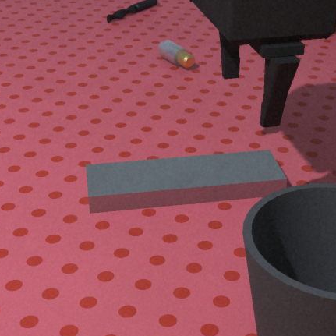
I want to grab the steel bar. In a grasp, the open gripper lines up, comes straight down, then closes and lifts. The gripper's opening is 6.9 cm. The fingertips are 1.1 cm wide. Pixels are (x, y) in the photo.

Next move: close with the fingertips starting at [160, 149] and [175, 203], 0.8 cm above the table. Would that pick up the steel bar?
Yes
